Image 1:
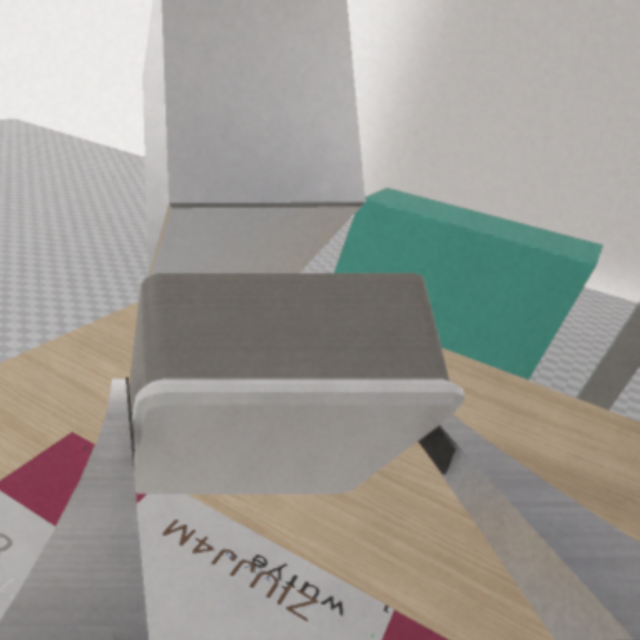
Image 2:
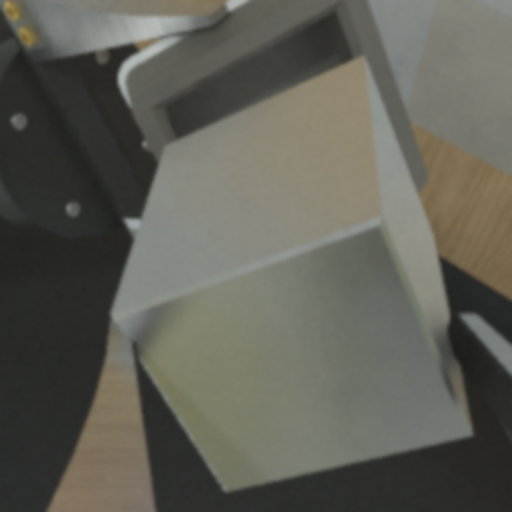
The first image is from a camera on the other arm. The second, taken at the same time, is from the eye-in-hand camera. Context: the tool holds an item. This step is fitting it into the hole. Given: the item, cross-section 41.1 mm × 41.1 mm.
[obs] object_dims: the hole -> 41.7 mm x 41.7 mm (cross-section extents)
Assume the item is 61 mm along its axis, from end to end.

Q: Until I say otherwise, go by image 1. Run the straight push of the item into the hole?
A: Not yet. Tilt the item's back end 3° left and 15° to the far side, pivoting on its leading end. Shift the item 2 mm to the far side. Then guide it straight in.
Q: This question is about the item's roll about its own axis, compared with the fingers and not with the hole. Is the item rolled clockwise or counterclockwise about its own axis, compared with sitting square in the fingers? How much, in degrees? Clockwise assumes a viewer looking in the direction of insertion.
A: counterclockwise, 31°
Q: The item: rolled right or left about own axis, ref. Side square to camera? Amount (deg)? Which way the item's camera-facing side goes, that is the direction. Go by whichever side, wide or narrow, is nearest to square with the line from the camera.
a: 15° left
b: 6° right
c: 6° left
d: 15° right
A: d
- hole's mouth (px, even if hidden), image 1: (253, 345)
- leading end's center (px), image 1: (242, 246)
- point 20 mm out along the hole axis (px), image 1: (244, 272)
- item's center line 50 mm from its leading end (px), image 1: (232, 58)
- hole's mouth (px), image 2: (283, 144)
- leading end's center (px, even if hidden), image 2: (299, 189)
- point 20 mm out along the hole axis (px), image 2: (304, 175)
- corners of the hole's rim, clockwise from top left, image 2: (162, 110), (338, 12), (399, 176), (237, 257)
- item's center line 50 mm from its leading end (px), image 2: (293, 334)
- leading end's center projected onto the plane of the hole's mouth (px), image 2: (273, 148)
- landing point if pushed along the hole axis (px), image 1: (253, 339)
